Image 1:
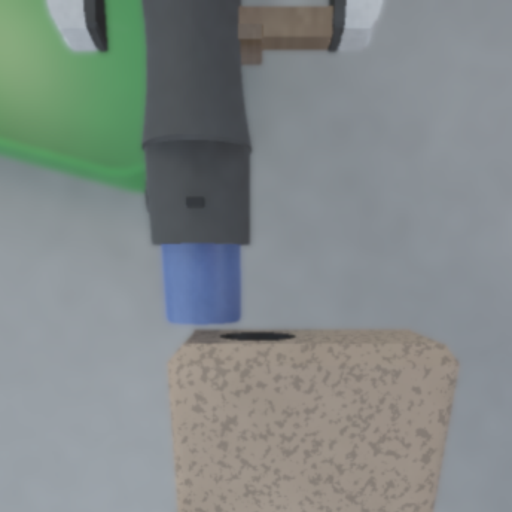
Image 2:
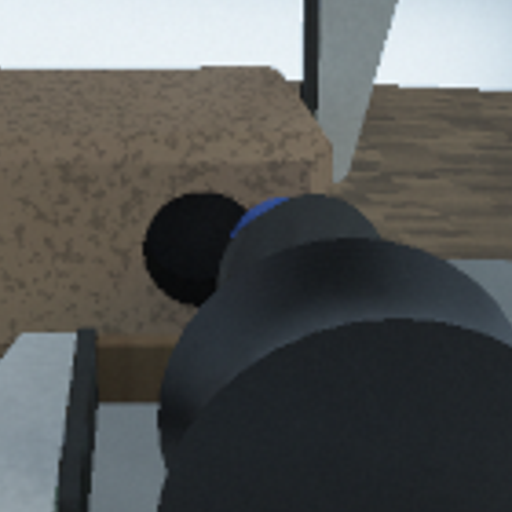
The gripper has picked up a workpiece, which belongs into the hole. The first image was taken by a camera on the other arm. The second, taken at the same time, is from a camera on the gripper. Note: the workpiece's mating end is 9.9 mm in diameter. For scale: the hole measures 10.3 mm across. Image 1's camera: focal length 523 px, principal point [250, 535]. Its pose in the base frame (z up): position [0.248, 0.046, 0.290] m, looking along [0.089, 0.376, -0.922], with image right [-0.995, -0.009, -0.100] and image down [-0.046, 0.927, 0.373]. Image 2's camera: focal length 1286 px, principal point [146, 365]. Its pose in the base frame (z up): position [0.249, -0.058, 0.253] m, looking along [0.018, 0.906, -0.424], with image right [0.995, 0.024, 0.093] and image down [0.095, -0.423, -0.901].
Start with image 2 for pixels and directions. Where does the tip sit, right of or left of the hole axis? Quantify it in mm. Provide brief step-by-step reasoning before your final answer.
Tip at [286, 252], hole at [202, 249]
Gap along the axis ≈ 1.9 mm
Pushed straight in, it lands at [284, 247]
Its miss has a component of 82.0 px right
Scale that way ≈ 11.61 px/mm
Offset = 82.0 / 11.61 = 7.1 mm
Answer: Right, 7.1 mm
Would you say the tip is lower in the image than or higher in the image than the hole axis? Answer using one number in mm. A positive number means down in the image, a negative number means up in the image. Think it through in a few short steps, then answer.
Tip at [286, 252], hole at [202, 249]
Gap along the axis ≈ 1.9 mm
Pushed straight in, it lands at [284, 247]
Its miss has a component of 2.9 px up in the image
Scale that way ≈ 11.28 px/mm
Offset = 2.9 / 11.28 = 0.3 mm
Answer: -0.3
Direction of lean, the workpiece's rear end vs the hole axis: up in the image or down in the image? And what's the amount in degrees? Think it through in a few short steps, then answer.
Tip at [286, 252]
30 mm back along its center line: [328, 374]
If it were straight, that would be at [328, 374]
The difference has a component of 0.0 px down in the image
At about 14.98 px/mm, that's 0.0 / 14.98 = 0.0 mm
Its rear end leans asin(0.0 / 30) = 0° that way
Answer: 0 degrees
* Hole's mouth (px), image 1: [257, 336]
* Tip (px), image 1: [204, 321]
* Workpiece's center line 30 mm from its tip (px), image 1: [192, 14]
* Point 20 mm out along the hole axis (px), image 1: [258, 153]
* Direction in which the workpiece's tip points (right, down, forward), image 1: [0.00, 0.89, 0.46]
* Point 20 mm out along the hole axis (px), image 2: [209, 320]
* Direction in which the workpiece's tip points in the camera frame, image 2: [0.01, -0.34, 0.94]
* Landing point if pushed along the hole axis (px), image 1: [204, 336]
